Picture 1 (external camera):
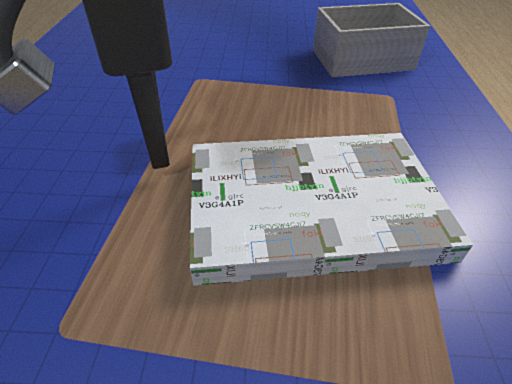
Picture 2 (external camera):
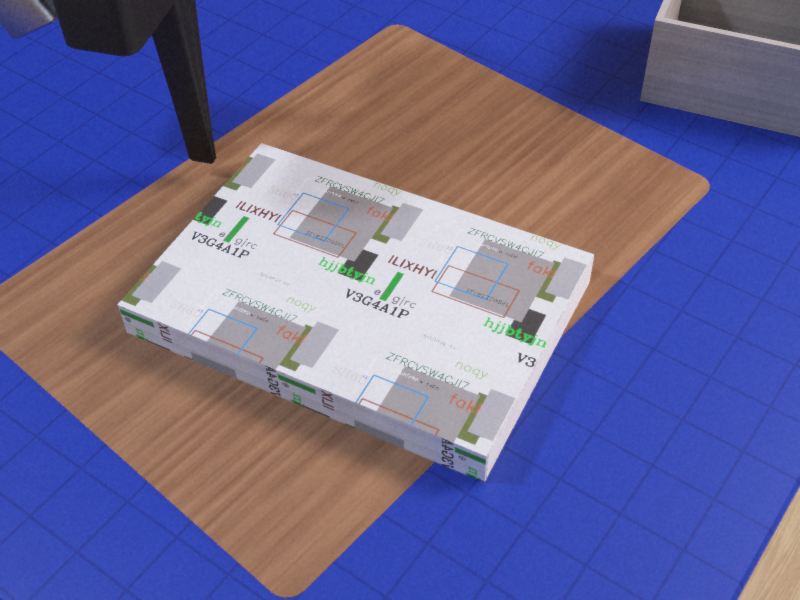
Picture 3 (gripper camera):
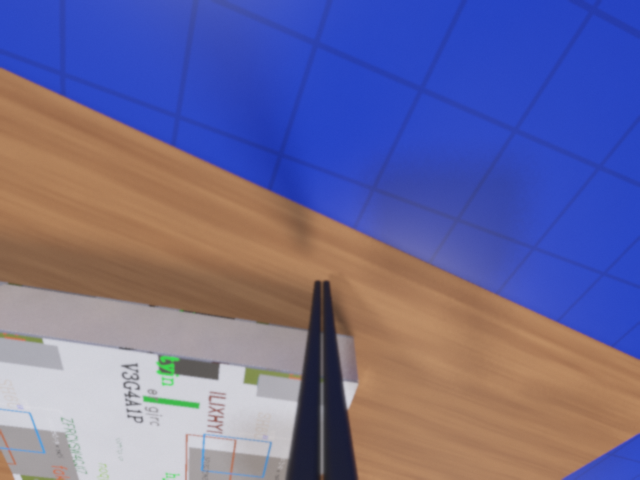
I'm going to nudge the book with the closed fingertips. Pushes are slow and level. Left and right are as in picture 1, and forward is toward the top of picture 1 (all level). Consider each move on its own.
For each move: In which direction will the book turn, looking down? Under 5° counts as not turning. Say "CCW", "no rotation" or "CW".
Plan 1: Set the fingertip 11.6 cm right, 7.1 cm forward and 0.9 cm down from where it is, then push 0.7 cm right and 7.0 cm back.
no rotation
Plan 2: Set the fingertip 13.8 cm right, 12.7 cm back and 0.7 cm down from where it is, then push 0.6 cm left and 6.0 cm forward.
no rotation
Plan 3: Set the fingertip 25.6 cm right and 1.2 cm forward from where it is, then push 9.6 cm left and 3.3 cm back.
no rotation
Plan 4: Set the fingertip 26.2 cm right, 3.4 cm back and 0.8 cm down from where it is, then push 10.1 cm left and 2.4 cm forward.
CCW
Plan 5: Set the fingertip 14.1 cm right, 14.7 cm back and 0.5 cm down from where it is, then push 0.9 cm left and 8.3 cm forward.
no rotation
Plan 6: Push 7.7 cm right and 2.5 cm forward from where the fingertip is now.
CW
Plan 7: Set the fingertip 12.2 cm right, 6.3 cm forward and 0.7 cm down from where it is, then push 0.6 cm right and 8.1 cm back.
no rotation
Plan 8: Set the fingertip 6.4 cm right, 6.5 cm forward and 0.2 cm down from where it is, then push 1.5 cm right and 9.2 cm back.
CCW
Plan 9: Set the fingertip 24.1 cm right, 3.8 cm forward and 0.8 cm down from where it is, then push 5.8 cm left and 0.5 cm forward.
CCW
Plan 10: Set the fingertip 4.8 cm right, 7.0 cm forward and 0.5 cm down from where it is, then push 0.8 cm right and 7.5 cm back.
CCW
